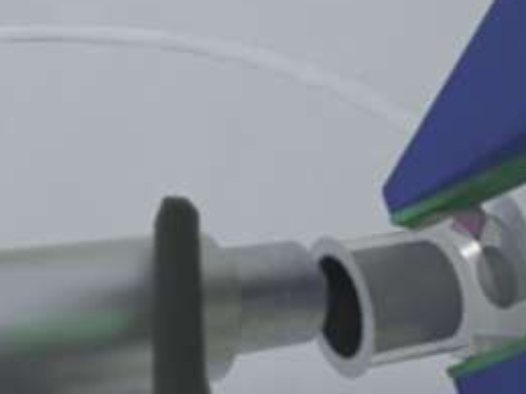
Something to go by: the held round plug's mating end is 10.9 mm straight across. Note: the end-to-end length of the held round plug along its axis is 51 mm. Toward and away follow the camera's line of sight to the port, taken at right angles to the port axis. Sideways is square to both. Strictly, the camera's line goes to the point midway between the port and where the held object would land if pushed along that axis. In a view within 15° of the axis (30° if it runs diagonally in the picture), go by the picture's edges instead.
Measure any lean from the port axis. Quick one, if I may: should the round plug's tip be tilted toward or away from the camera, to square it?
Toward

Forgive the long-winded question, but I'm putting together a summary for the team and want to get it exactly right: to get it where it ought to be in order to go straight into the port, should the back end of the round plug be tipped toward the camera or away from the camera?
Away

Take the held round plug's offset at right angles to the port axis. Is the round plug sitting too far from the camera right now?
No

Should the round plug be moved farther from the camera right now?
Yes

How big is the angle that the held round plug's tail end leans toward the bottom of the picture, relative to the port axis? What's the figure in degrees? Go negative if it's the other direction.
-1

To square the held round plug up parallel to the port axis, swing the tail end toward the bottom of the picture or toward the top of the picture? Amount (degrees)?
1° down

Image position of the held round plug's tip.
(308, 289)

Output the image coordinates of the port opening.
(336, 305)

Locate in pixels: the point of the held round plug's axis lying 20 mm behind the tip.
(153, 311)

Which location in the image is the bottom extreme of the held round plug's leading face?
(314, 325)

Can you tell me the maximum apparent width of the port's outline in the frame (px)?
108

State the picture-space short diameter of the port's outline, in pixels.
47

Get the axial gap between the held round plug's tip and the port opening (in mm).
5.1

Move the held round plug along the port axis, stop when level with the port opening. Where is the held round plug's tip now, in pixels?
(346, 282)
